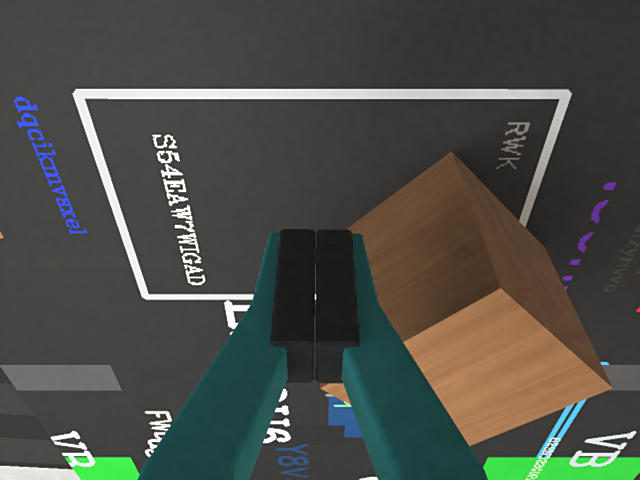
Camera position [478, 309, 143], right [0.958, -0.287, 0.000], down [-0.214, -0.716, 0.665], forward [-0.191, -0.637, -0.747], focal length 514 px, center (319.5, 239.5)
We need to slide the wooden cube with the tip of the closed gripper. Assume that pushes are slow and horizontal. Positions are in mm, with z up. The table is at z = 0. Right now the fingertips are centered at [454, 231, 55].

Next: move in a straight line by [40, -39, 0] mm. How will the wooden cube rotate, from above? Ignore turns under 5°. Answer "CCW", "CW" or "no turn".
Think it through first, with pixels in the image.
The push goes from [315, 249] to [503, 320].
In the image, it goes mostly right.
The center of mass is at [447, 309]. Projected to the push's height, it's at [462, 373].
The push's line passes above the center of mass.
Pushing right, above the center of mass, turns it clockwise.
Answer: CW
